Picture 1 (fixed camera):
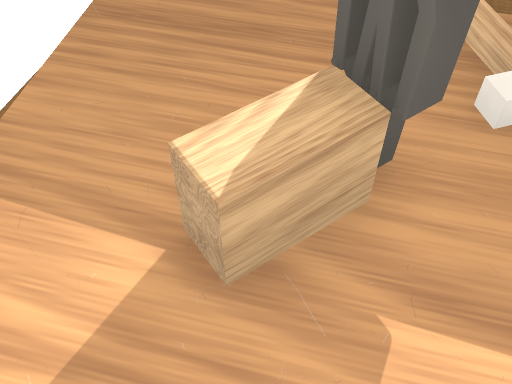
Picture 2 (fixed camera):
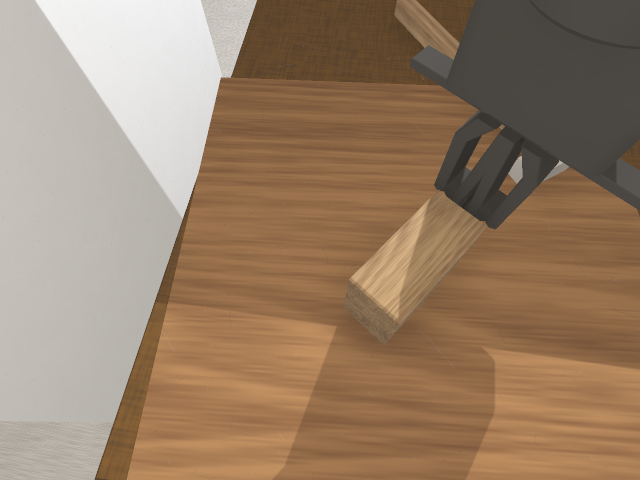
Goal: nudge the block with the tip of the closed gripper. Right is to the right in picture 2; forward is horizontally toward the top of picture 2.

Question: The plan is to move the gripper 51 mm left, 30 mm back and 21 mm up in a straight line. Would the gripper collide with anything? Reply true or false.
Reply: true
